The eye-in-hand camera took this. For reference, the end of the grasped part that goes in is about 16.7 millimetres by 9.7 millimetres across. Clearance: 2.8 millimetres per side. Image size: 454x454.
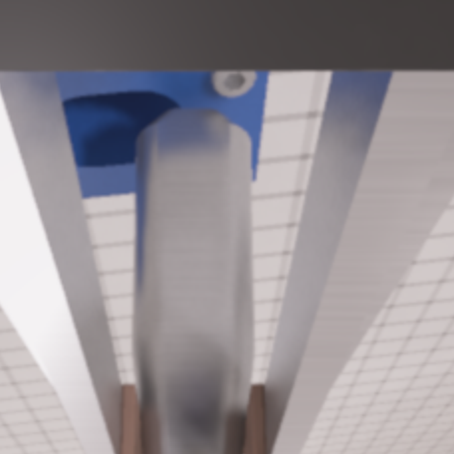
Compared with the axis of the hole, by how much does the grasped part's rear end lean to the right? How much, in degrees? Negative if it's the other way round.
-7
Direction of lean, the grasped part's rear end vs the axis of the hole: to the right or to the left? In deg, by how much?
7° left
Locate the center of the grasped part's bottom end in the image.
x=193, y=123
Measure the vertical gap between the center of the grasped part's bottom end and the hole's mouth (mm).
2.7
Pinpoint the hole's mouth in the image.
x=114, y=131
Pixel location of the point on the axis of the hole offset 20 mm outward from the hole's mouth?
x=126, y=245
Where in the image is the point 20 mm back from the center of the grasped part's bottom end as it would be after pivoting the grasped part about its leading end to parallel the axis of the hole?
x=210, y=240
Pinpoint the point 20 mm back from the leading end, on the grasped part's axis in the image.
x=193, y=242
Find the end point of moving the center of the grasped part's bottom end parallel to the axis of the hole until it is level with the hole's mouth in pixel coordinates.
x=191, y=107
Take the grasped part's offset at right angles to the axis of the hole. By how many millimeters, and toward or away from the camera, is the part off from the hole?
2.7 mm toward the camera.
